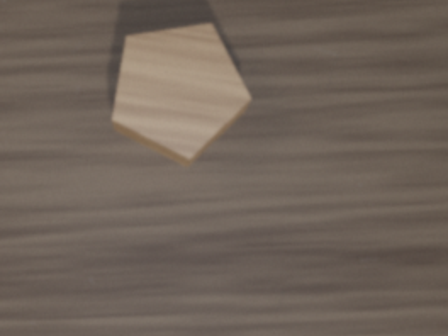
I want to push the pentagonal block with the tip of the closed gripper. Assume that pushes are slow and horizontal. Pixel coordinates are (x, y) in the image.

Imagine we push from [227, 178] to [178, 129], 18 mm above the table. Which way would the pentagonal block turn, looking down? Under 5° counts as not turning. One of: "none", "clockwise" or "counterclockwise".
clockwise
